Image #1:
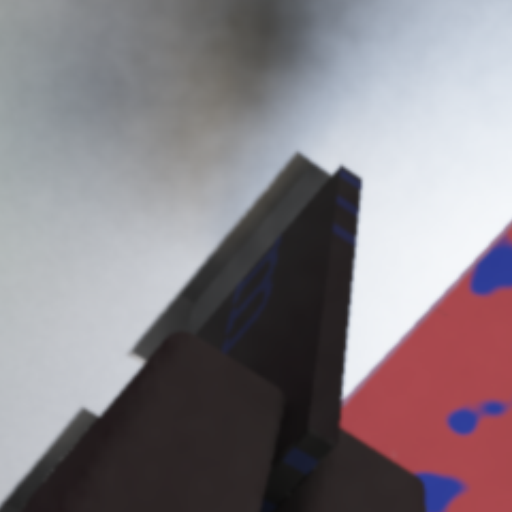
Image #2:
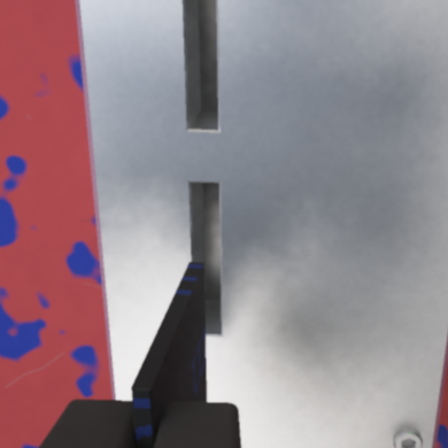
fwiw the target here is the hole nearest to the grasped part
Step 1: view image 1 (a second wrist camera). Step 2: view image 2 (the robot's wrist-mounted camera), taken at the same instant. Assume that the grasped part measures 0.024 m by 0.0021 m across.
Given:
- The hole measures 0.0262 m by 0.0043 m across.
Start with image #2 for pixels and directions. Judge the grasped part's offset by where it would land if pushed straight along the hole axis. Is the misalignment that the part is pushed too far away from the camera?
Yes

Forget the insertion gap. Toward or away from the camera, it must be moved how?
Toward the camera

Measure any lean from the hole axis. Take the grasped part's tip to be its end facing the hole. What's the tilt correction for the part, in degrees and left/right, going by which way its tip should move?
2° left

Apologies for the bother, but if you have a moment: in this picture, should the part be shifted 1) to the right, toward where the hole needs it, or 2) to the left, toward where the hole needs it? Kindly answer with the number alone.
2

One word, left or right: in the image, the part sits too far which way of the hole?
right

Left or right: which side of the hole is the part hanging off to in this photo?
right
